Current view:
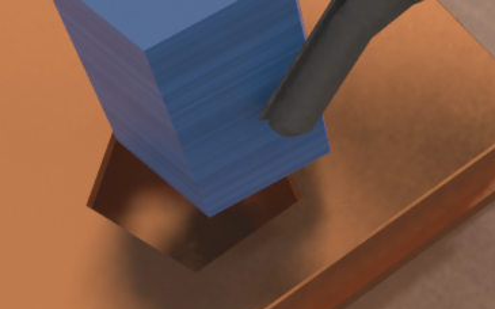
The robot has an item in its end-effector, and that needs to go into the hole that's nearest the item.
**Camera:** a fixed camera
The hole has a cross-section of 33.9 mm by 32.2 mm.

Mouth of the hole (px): [193, 171]
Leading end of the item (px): [227, 114]
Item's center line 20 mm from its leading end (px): [204, 43]
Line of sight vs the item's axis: 32°
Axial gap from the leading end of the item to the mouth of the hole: 9 mm
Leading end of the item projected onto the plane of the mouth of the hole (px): [228, 143]
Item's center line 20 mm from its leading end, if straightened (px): [226, 41]

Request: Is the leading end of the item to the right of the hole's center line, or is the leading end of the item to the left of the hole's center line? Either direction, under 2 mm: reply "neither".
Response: Right

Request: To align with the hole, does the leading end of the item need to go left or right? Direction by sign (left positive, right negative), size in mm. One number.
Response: +6

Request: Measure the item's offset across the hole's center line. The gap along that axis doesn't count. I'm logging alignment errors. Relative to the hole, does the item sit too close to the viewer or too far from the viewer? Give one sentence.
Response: It sits too far from the viewer.

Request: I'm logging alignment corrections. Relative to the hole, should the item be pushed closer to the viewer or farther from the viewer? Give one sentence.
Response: It should be pushed closer to the viewer.

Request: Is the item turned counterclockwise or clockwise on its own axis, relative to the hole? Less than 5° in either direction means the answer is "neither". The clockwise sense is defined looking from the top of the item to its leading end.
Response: Clockwise

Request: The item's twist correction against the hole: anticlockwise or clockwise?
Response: The twist correction is anticlockwise.

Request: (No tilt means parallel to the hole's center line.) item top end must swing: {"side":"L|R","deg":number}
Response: {"side":"R","deg":9}

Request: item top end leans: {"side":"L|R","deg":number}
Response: {"side":"L","deg":9}
